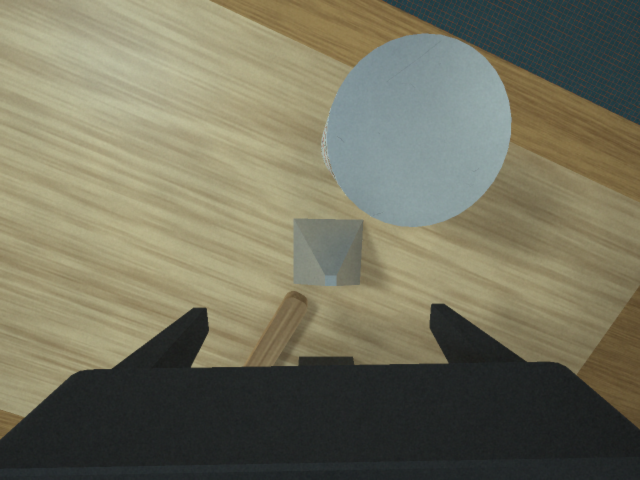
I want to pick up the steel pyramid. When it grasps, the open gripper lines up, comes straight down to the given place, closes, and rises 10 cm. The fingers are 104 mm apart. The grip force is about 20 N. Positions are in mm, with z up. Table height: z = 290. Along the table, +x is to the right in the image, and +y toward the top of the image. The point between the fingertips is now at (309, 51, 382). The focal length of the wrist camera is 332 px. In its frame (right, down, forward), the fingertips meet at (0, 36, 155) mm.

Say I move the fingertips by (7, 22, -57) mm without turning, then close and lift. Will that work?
No.

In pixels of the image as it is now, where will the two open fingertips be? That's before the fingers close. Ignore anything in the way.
(245, 241) and (413, 238)

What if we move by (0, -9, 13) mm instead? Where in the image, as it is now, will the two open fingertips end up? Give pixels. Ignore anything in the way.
(199, 351) and (438, 347)

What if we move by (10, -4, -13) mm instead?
(235, 314) and (439, 311)

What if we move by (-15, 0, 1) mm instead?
(175, 319) and (398, 316)

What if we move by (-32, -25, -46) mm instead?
(183, 320) and (350, 317)

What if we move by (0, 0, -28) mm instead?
(223, 294) and (413, 291)

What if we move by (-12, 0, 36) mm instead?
(142, 367) and (429, 362)

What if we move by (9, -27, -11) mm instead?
(237, 355) and (436, 352)

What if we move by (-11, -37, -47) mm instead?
(218, 336) and (383, 333)
